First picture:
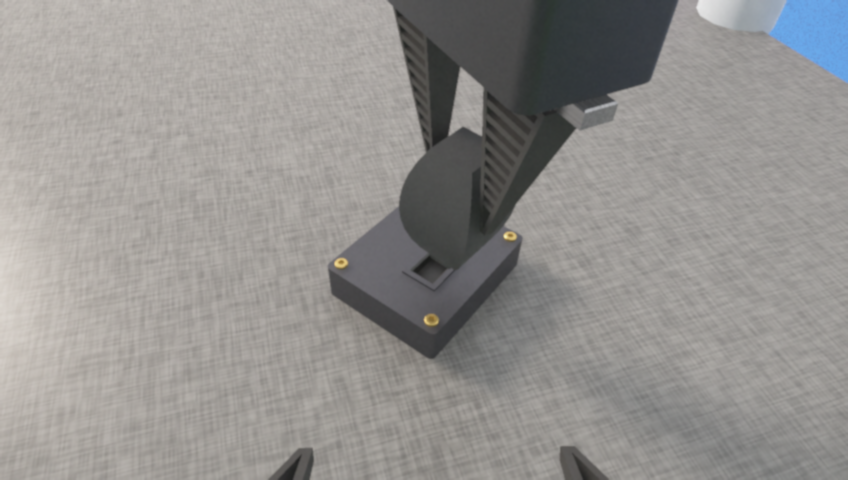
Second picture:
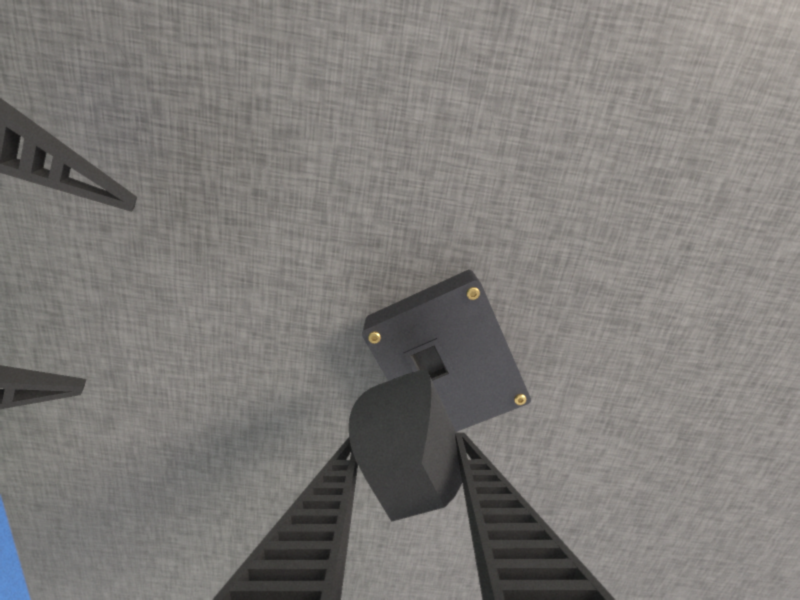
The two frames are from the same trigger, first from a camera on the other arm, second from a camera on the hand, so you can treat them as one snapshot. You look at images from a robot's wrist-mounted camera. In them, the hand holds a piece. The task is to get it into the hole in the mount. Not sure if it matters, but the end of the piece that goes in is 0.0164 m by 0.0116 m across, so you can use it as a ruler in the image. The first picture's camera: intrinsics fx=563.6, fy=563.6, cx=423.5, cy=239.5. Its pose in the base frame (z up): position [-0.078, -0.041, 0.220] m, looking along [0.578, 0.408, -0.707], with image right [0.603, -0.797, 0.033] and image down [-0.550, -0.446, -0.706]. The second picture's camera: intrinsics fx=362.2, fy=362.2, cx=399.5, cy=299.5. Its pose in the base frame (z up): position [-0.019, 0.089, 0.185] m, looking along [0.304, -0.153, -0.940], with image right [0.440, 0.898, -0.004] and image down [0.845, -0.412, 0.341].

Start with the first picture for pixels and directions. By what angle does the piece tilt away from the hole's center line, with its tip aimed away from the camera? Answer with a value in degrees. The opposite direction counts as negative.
1

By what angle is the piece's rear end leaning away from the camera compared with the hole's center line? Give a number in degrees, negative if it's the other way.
-1

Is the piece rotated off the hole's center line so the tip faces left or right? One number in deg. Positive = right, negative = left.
-2

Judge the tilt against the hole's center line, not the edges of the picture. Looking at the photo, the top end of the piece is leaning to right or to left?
right

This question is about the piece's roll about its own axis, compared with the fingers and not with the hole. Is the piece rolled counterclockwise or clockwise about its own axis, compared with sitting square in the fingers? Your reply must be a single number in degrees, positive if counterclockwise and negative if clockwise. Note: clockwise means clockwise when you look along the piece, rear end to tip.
23

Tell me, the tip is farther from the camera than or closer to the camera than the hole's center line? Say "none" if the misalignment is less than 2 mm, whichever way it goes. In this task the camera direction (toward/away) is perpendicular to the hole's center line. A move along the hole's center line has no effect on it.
closer

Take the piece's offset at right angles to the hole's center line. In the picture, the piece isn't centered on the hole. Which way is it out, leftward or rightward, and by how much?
Rightward, 8 mm
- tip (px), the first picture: (450, 255)
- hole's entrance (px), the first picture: (432, 265)
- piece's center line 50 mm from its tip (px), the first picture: (464, 168)
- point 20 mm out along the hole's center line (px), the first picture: (434, 235)
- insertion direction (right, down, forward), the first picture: [-0.03, 0.71, 0.71]
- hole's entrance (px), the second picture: (429, 364)
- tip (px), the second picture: (409, 386)
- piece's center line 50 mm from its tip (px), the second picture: (406, 470)
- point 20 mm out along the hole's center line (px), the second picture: (432, 386)
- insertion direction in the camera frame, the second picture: [0.00, -0.34, 0.94]
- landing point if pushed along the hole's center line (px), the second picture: (409, 368)
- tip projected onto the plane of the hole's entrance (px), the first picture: (447, 279)
